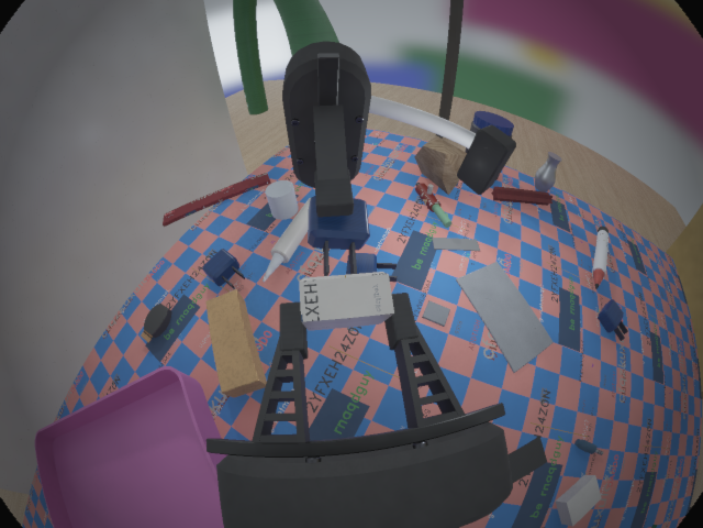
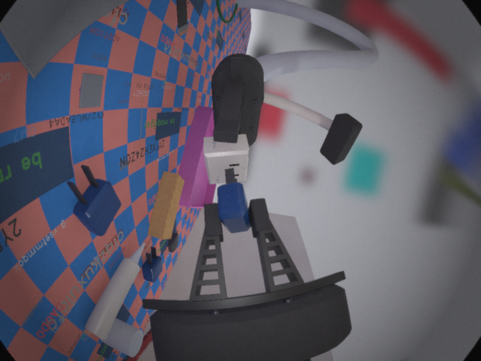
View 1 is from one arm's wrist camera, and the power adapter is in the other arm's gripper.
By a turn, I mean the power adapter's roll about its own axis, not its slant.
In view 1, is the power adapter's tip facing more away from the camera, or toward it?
Toward

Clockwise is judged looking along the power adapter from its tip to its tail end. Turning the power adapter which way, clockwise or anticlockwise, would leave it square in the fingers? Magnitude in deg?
Anticlockwise, 11.0°

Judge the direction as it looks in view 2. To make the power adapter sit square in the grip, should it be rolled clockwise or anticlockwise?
Clockwise

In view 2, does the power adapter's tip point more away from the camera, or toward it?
Away
